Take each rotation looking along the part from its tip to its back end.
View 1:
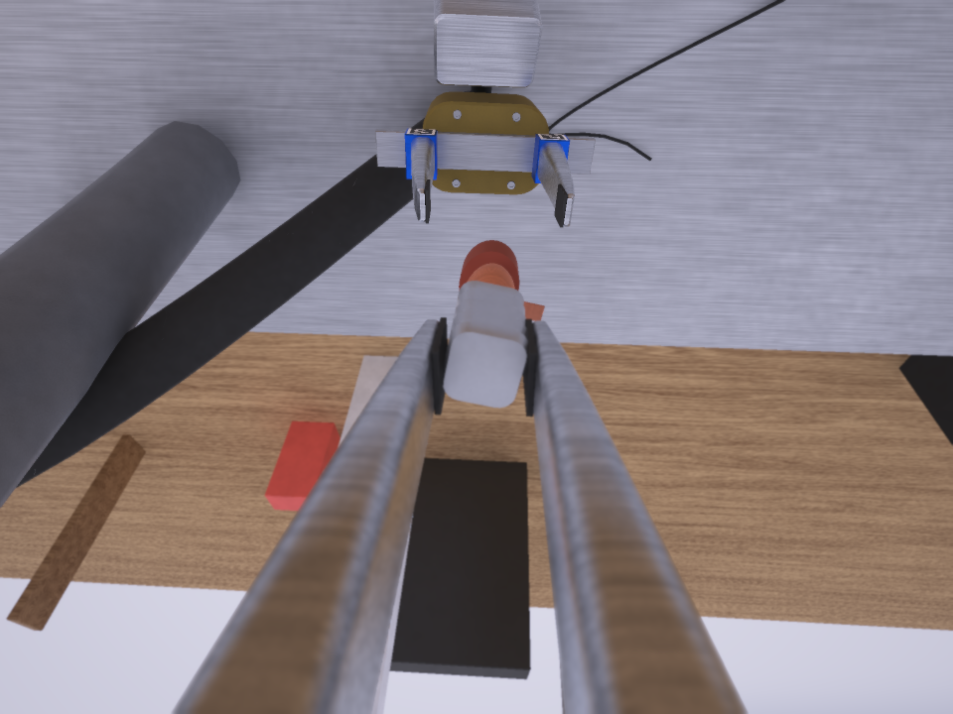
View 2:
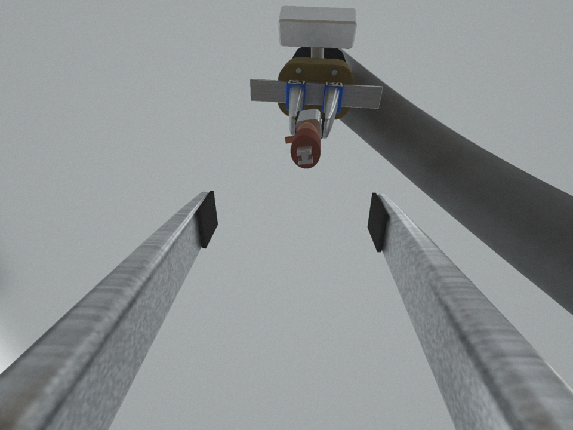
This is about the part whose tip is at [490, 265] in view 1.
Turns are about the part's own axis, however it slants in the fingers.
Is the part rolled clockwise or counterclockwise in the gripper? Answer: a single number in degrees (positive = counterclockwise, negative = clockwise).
+12
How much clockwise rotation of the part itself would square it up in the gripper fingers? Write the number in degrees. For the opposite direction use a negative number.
+12
